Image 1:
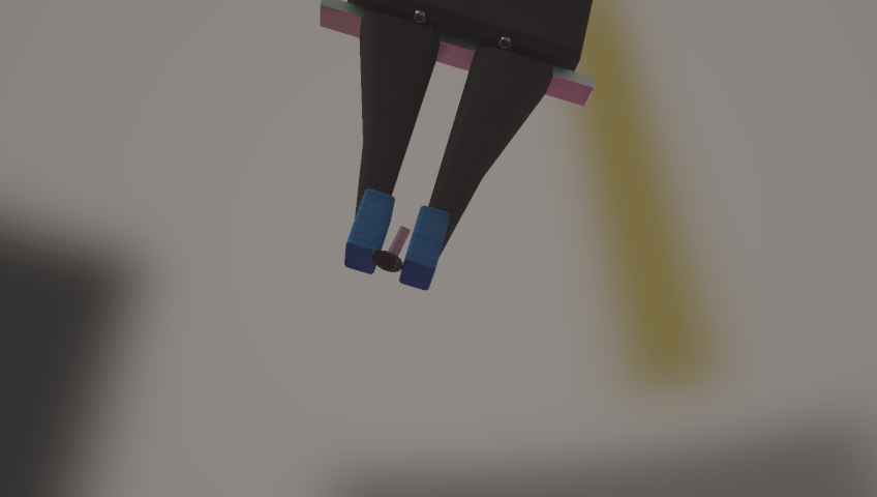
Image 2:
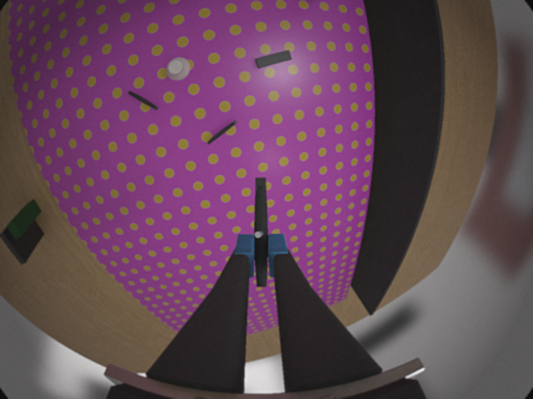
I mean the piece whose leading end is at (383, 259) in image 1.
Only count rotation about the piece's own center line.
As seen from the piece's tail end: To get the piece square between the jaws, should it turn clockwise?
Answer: yes
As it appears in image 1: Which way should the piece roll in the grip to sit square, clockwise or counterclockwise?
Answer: counterclockwise
